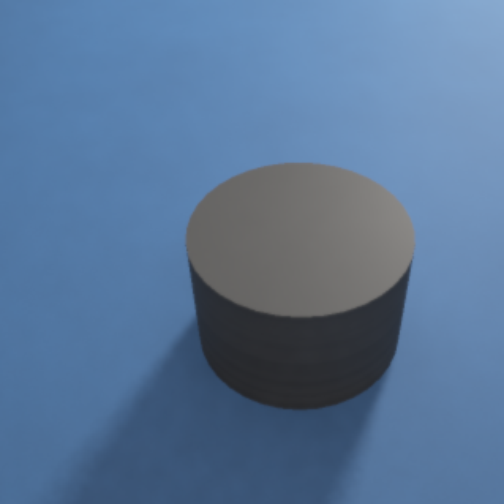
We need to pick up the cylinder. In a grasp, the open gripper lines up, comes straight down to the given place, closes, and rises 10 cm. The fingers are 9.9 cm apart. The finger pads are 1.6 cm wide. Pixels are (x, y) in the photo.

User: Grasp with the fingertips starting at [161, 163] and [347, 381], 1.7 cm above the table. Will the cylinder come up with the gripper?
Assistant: Yes.
